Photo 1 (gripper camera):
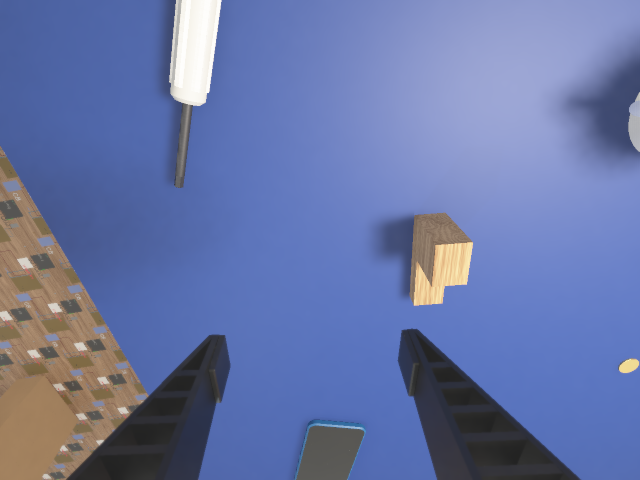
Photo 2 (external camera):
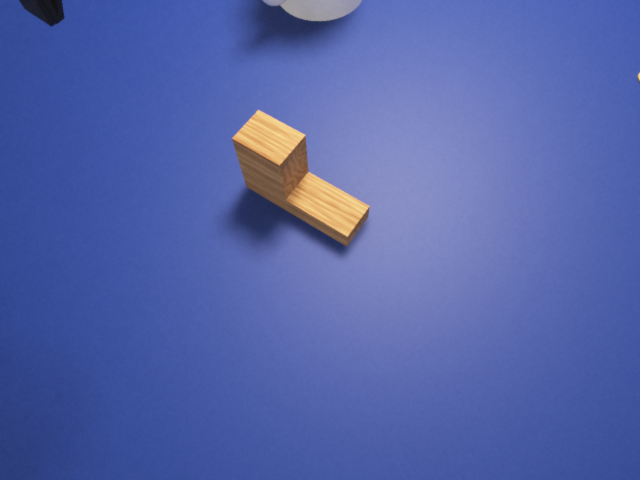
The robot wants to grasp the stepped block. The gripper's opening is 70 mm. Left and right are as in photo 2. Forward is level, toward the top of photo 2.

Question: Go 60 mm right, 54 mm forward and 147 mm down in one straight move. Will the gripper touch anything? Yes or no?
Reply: Yes
